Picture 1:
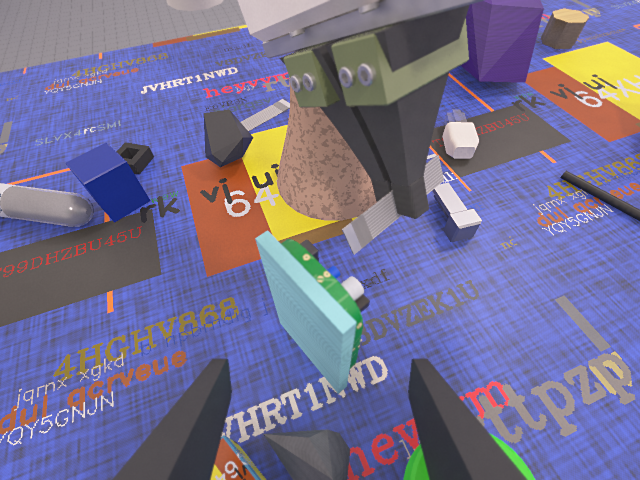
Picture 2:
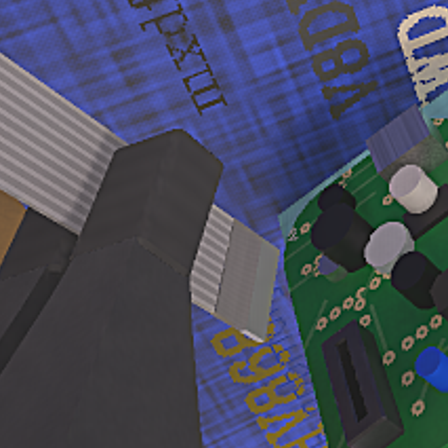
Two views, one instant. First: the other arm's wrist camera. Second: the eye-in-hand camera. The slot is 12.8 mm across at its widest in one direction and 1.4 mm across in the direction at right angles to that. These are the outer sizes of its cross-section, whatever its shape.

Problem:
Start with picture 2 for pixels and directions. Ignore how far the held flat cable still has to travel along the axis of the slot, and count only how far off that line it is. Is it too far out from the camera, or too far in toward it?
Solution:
Too far out from the camera, 4.9 mm.

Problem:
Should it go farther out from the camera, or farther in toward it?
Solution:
Farther in toward the camera, 4.9 mm.

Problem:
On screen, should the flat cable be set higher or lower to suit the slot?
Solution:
lower

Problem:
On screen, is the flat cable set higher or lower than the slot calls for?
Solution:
higher

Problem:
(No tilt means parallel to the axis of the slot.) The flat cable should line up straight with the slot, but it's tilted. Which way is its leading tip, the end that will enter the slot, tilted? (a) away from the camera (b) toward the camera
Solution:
a

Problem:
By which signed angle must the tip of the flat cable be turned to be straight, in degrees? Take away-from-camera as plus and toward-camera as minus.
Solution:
-6°

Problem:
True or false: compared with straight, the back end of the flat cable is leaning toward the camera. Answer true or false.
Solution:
true

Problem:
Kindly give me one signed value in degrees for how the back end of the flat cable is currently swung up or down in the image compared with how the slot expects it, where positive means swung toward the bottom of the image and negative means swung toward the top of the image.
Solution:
+3°

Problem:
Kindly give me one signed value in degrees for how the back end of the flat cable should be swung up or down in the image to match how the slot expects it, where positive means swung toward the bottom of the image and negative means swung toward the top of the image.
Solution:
-3°

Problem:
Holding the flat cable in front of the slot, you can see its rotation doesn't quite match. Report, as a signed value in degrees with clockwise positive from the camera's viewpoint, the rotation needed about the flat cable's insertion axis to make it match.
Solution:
-26 degrees

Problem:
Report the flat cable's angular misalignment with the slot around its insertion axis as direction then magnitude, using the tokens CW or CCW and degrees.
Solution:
CW 26
